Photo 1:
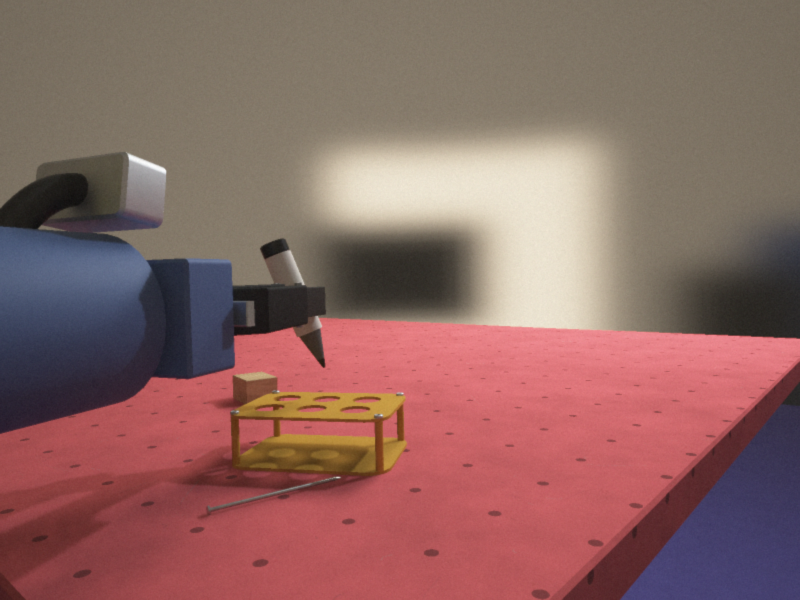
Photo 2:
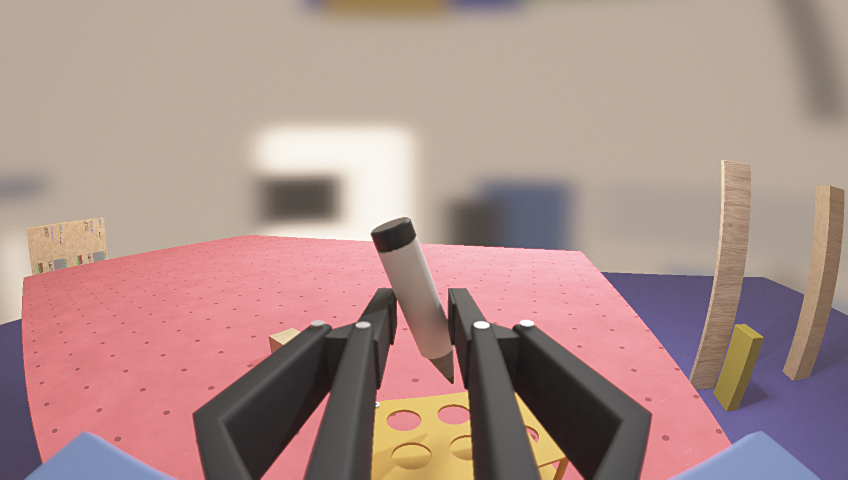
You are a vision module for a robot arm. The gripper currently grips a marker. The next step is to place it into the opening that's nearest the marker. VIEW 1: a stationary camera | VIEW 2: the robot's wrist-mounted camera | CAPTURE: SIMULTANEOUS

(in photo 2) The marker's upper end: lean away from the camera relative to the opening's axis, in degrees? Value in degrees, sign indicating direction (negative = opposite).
-11
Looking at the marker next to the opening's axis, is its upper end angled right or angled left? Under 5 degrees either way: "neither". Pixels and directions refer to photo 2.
Left
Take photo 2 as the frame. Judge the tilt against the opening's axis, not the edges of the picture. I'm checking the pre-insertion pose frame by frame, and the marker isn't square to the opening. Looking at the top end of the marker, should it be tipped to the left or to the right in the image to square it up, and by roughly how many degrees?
To the right, about 18°
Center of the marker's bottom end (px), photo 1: (324, 367)
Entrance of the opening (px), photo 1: (326, 398)
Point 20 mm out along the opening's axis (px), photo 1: (325, 370)
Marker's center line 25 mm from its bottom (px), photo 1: (310, 334)
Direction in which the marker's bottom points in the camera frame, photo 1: [0.38, 0.92, 0.04]
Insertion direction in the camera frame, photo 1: [0.03, 1.00, 0.03]
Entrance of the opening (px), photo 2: (454, 414)
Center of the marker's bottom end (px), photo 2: (452, 383)
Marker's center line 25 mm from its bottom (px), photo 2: (438, 349)
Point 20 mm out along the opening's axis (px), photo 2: (455, 386)
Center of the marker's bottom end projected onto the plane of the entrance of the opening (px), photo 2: (450, 412)
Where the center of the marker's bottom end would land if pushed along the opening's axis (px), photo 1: (325, 398)
